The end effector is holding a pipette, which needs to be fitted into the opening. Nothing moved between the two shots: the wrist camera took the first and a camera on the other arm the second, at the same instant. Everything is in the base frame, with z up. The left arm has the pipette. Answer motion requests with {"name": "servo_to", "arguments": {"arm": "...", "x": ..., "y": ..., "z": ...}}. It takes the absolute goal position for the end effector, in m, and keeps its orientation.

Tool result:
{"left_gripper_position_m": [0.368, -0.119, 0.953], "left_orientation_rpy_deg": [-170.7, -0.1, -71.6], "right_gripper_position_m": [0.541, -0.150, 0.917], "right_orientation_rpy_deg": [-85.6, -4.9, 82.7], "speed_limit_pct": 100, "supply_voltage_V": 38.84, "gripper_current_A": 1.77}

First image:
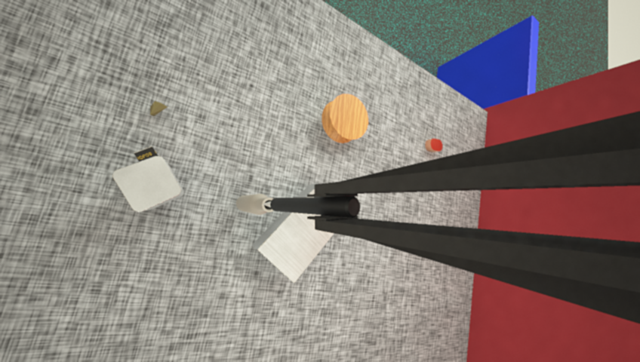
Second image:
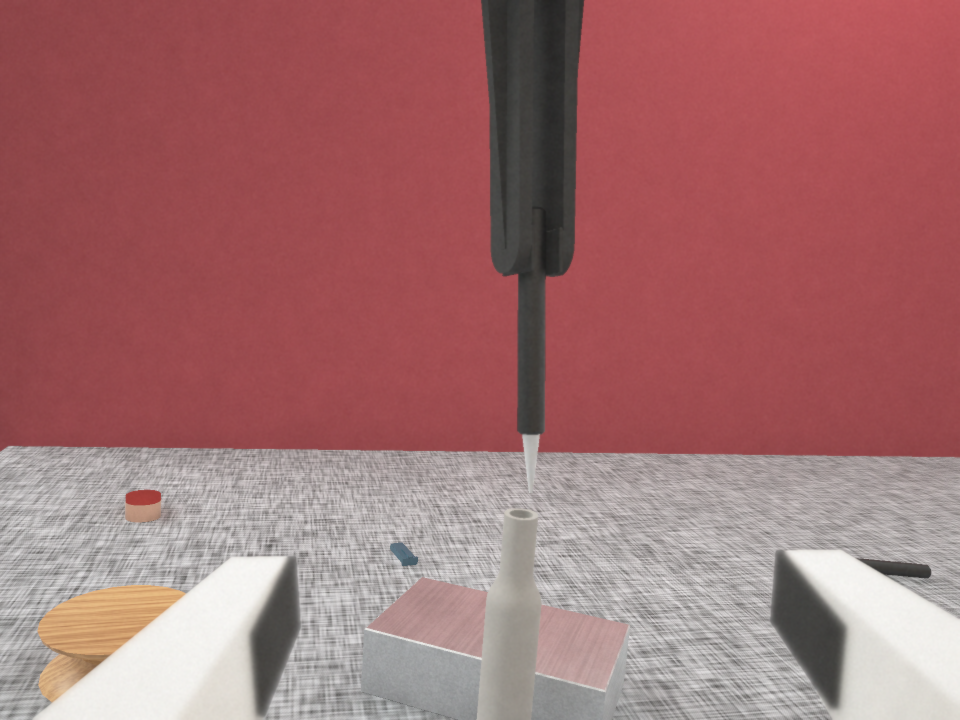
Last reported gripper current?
1.77 A
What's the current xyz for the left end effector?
[0.368, -0.119, 0.953]
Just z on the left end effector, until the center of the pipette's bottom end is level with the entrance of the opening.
{"name": "servo_to", "arguments": {"arm": "left", "x": 0.368, "y": -0.119, "z": 0.943}}
